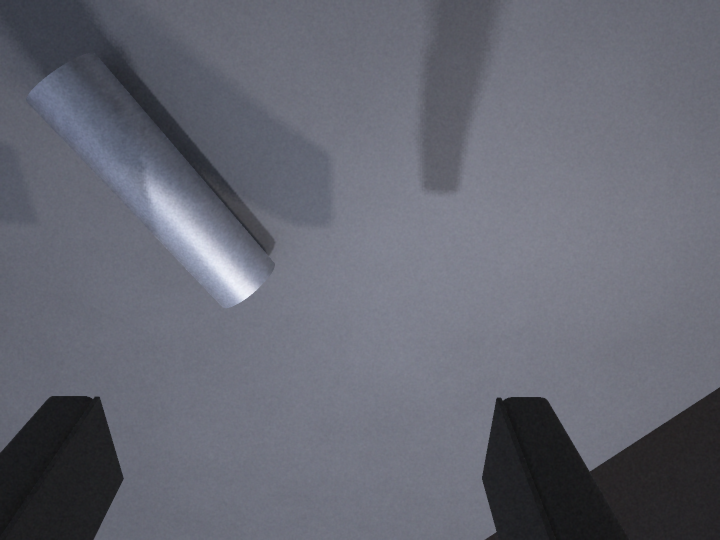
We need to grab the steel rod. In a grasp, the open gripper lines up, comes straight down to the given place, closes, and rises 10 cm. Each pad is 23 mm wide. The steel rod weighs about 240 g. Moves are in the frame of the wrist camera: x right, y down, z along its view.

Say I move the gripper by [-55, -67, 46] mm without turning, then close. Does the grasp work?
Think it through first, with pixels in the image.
Open fingertips: [6, 159] and [266, 162]
Their height above the table: 10 mm
Way in: clear.
The fingers overlap it by 13 mm from their tips.
Width at the pads: 42 mm
Once gripped, the pads press on it head-on.
Weight: about 240 g
Center of mass: [164, 191], 11 mm horizontally from the middle of where it's gripped
The pads can hold that.
Answer: Yes

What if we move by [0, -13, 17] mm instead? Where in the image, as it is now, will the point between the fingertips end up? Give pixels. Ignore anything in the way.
[310, 361]

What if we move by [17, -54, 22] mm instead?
[380, 194]

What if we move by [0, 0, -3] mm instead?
[300, 444]

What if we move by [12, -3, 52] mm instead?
[360, 372]

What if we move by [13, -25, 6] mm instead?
[363, 315]

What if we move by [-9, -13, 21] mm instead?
[273, 356]
